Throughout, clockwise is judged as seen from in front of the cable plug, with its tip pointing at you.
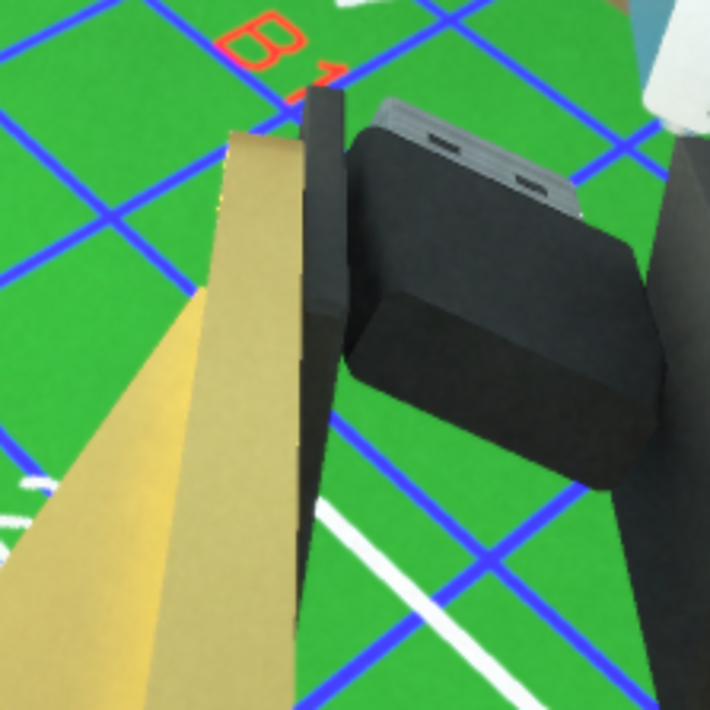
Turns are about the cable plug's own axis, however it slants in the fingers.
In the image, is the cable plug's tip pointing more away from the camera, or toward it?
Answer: away
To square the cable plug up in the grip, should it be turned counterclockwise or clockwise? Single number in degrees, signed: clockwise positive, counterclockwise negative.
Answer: 19
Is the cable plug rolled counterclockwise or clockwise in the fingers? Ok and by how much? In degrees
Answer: 19° counterclockwise
